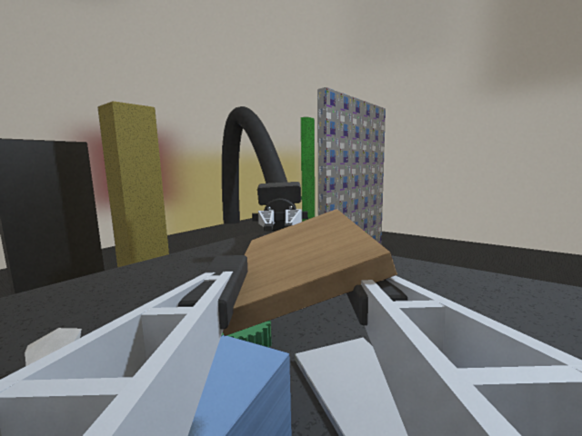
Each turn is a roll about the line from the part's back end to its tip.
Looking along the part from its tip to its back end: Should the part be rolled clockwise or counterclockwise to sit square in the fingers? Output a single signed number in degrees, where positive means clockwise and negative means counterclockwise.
-19
